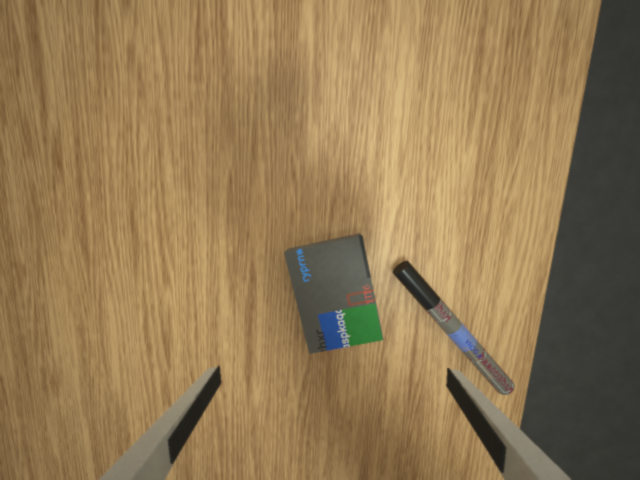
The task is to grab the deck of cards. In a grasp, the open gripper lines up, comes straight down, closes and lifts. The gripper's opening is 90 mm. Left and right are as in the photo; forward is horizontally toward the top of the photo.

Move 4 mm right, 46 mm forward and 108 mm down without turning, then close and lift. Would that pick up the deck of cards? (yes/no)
no
